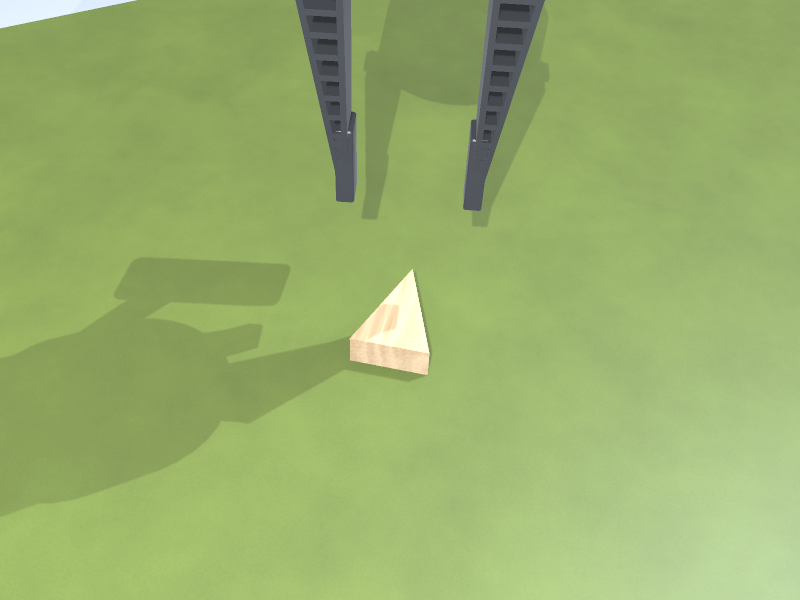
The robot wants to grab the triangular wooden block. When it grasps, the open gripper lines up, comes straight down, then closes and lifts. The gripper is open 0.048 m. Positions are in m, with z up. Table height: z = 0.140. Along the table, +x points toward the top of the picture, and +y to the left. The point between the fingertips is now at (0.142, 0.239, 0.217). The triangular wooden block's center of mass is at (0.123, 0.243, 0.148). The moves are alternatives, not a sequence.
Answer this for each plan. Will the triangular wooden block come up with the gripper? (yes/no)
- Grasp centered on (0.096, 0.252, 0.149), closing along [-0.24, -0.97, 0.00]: no
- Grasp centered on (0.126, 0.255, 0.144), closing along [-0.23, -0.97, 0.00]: no
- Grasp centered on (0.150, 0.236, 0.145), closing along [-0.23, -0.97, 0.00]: yes
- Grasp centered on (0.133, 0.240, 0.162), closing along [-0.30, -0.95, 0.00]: no
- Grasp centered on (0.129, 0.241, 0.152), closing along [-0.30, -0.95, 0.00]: yes
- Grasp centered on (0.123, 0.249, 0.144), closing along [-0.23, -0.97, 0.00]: yes
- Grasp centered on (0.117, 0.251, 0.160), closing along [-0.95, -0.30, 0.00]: no
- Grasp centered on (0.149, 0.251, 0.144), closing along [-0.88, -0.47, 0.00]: no
